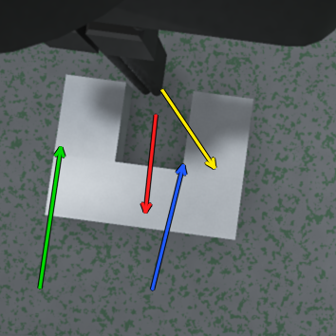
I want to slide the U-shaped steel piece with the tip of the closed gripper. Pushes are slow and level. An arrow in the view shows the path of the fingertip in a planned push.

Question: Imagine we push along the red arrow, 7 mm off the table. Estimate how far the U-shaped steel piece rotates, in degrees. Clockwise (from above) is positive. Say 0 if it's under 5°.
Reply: 0
